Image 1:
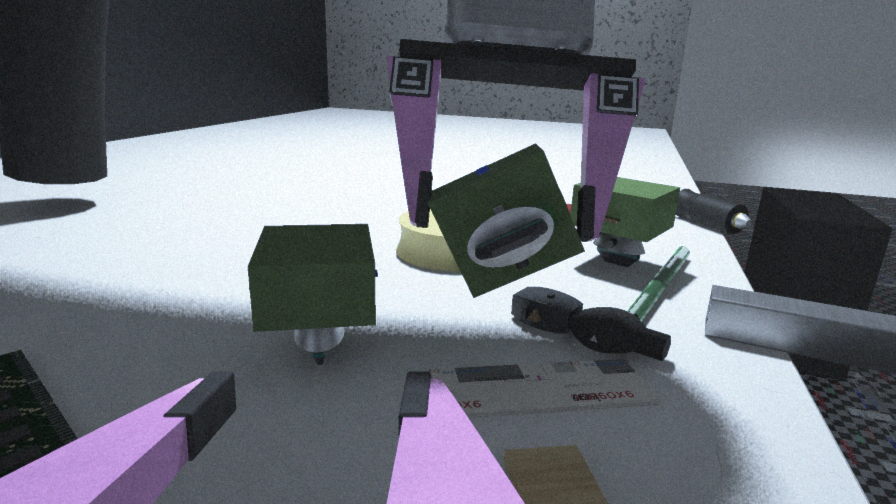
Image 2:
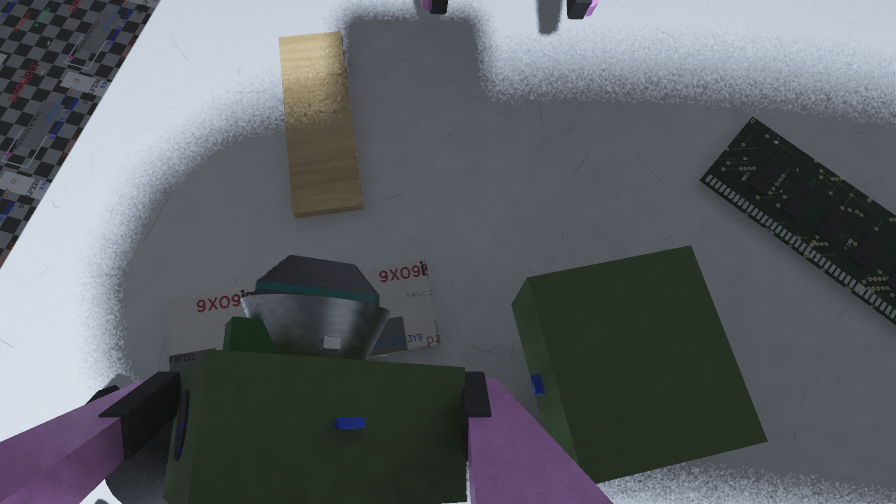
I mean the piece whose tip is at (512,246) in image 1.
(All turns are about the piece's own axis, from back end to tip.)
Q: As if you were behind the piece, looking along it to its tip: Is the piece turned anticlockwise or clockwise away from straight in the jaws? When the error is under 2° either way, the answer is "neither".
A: clockwise
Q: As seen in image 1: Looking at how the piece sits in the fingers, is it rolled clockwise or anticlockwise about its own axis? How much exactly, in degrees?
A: 30° anticlockwise
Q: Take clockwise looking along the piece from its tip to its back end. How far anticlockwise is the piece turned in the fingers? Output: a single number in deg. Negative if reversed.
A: 30
